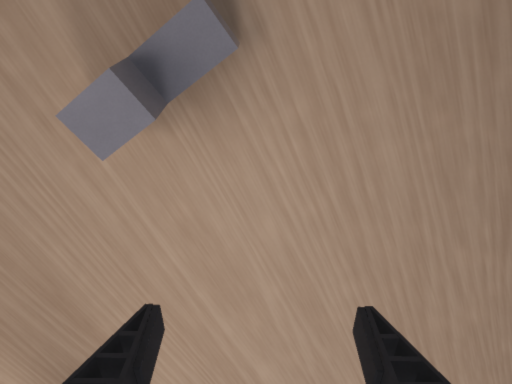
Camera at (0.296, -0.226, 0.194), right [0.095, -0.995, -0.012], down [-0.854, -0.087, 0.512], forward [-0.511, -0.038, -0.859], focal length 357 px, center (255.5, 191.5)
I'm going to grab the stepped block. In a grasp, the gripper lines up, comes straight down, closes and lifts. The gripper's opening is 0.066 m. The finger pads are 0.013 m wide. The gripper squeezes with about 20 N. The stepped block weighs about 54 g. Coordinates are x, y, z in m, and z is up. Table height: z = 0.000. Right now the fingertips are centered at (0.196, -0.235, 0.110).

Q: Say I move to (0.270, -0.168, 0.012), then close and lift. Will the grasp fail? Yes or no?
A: Yes

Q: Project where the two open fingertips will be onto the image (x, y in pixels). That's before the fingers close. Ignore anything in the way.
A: (63, 30) and (204, 30)
